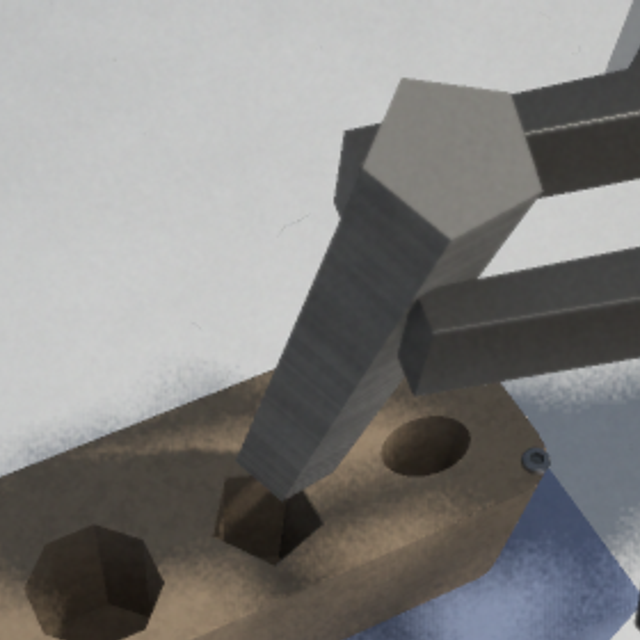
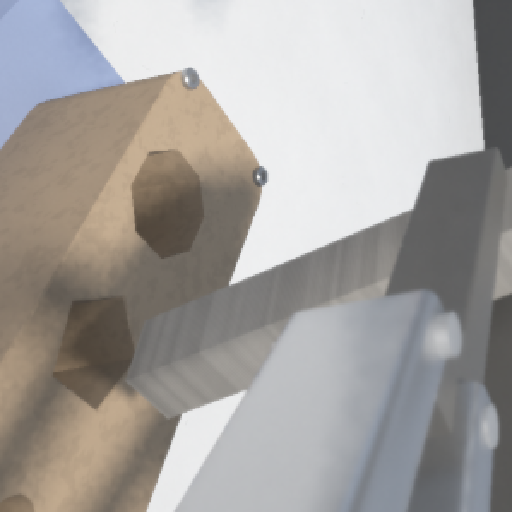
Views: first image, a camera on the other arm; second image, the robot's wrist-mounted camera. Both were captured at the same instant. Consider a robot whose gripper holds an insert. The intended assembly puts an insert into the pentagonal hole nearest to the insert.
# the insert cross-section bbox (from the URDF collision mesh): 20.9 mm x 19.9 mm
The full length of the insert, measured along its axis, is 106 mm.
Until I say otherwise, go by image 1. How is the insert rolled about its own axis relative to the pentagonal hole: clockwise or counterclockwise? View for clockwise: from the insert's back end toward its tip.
clockwise
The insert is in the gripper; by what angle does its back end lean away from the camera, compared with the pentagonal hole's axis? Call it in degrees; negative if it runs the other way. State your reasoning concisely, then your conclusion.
Tip at [285, 451]
50 mm back along its center line: [340, 354]
If it were straight, that would be at [307, 290]
The difference has a component of 53.2 px toward the camera
At about 4.75 px/mm, that's 53.2 / 4.75 = 11.2 mm
Its back end leans asin(11.2 / 50) = 13° that way, so its tip points away from the camera
Final answer: -13
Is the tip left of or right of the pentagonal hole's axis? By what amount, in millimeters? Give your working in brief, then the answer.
Tip at [285, 451], pentagonal hole at [265, 513]
Gap along the axis ≈ 17.8 mm
Pushed straight in, it lands at [279, 494]
Its miss has a component of 11.9 px right
Scale that way ≈ 4.48 px/mm
Offset = 11.9 / 4.48 = 2.7 mm
Final answer: right, 2.7 mm
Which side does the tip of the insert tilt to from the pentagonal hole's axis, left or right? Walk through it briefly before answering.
Tip at [285, 451]
50 mm back along its center line: [340, 354]
If it were straight, that would be at [307, 290]
The difference has a component of 40.2 px right
At about 6.03 px/mm, that's 40.2 / 6.03 = 6.7 mm
Its back end leans asin(6.7 / 50) = 8° that way, so its tip points left
Final answer: left
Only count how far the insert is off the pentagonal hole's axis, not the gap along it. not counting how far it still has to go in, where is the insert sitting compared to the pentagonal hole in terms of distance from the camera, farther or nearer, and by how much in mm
farther, 5.4 mm
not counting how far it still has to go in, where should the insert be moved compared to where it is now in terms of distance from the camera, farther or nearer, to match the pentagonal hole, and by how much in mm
nearer, 5.4 mm
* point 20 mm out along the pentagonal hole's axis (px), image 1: [270, 466]
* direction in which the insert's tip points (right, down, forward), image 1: [-0.09, 0.22, 0.97]
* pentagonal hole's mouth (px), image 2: [99, 346]
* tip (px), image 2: [169, 363]
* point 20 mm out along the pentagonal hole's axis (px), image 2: [179, 333]
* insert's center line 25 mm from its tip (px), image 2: [256, 329]
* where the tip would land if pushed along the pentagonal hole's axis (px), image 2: [96, 376]
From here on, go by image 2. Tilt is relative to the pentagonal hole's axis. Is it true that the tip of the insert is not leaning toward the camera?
Yes
